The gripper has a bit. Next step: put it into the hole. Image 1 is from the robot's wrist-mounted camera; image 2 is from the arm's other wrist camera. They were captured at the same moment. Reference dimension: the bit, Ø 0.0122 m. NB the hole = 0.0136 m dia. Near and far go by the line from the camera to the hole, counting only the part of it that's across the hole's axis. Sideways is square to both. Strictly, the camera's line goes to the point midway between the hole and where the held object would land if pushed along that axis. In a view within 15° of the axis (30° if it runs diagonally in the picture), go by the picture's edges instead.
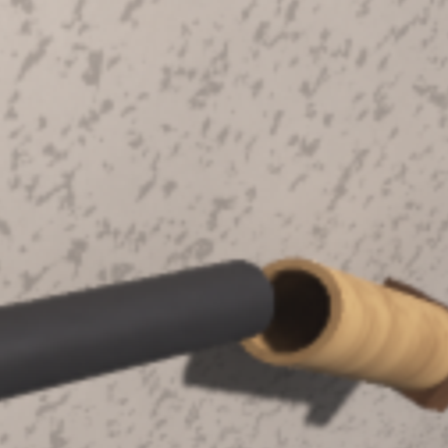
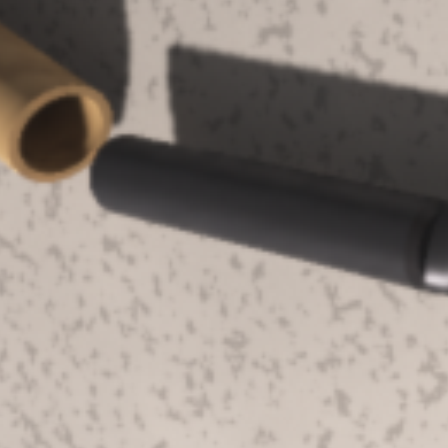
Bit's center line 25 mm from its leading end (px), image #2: (247, 202)
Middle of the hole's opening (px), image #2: (62, 134)
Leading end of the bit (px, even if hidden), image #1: (244, 298)
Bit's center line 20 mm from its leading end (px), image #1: (146, 320)
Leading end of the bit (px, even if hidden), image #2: (119, 173)
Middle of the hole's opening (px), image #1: (285, 311)
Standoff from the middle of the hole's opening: 12.0 mm
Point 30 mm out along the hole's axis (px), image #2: (200, 235)
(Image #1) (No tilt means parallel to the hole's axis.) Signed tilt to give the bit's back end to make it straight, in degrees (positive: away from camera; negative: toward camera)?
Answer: -7°
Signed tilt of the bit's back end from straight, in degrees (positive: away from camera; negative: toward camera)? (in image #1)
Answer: +7°
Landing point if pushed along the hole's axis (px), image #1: (282, 309)
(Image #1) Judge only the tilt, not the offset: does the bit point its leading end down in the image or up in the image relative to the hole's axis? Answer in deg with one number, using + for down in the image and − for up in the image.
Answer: -19
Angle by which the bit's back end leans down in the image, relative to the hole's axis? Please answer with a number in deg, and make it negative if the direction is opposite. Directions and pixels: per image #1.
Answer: 19
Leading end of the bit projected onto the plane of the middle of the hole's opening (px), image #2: (66, 134)
